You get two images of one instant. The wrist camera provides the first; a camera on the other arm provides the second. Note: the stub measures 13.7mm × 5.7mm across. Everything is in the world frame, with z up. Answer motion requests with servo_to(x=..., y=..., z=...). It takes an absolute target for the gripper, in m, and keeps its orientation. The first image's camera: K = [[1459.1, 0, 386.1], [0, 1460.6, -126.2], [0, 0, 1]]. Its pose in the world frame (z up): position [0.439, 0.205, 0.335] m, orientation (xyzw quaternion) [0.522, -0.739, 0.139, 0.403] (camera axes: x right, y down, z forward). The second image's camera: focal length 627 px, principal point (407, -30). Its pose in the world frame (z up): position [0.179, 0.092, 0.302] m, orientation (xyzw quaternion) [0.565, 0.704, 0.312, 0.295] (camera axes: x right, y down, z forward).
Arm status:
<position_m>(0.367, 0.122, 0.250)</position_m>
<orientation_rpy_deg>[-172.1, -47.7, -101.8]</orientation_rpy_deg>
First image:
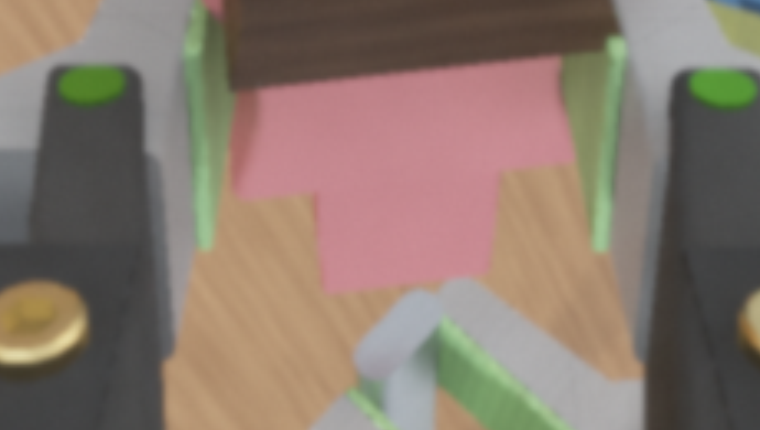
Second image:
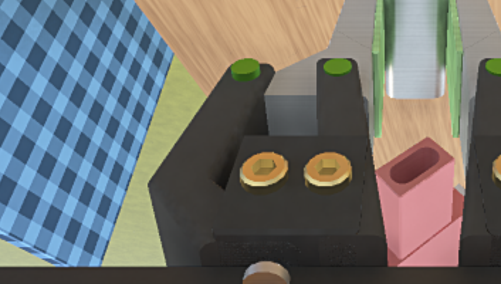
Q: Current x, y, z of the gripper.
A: (0.367, 0.122, 0.250)
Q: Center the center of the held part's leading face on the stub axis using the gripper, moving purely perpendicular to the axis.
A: servo_to(x=0.367, y=0.122, z=0.250)
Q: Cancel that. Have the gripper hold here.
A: servo_to(x=0.367, y=0.122, z=0.250)
